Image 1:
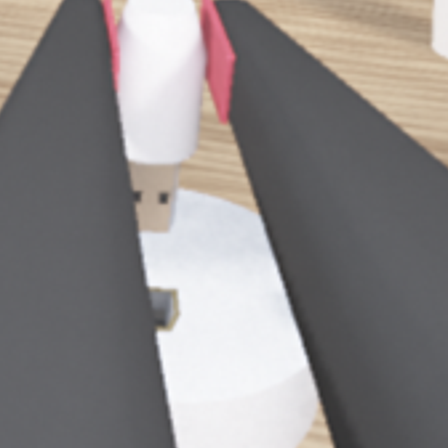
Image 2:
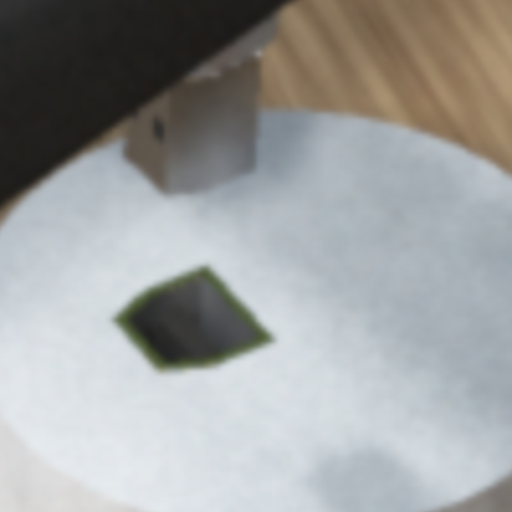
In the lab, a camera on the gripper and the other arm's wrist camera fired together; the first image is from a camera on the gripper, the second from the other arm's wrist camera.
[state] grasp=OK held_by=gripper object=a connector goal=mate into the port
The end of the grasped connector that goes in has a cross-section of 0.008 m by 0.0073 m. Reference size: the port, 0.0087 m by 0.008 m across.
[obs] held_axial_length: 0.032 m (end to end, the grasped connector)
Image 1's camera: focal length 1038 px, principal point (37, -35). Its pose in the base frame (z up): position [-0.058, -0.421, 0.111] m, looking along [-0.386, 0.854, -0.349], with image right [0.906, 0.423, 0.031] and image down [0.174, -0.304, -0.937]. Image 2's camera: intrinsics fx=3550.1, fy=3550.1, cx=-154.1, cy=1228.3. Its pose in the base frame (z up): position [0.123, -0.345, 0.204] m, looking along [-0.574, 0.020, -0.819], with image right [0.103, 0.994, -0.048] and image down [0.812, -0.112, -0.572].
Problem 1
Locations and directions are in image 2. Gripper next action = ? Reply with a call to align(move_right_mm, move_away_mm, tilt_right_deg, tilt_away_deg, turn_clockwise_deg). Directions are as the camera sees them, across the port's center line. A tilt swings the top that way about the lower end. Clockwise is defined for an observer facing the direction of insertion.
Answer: align(0.7, -0.5, 0, 0, 3)
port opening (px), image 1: (143, 308)
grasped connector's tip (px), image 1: (144, 218)
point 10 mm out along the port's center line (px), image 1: (147, 248)
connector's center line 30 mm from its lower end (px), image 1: (160, 15)
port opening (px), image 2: (188, 324)
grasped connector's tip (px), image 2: (184, 162)
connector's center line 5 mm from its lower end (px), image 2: (186, 107)
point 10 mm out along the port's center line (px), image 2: (192, 222)
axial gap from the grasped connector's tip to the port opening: 15.2 mm
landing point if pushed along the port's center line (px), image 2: (179, 319)
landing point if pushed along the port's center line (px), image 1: (137, 309)
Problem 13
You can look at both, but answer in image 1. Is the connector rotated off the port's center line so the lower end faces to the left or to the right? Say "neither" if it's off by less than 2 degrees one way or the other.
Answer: neither
